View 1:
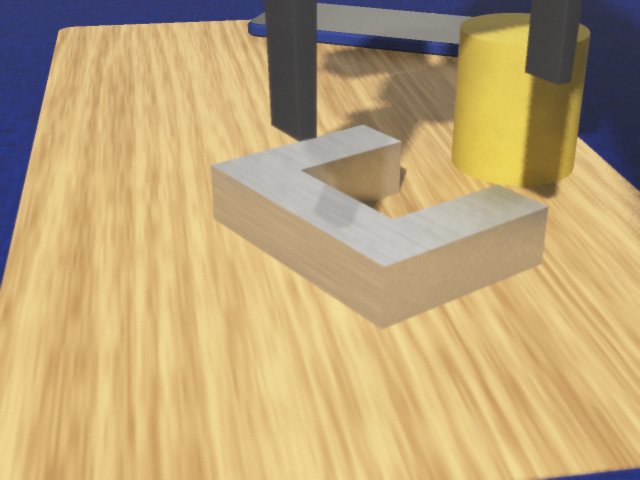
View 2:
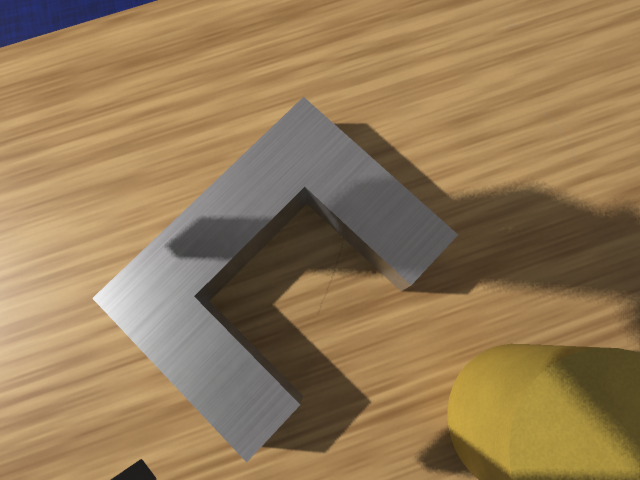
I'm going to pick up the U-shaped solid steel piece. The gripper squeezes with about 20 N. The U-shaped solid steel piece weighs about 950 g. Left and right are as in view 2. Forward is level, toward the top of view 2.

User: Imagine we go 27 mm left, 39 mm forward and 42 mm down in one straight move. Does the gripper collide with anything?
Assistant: No.
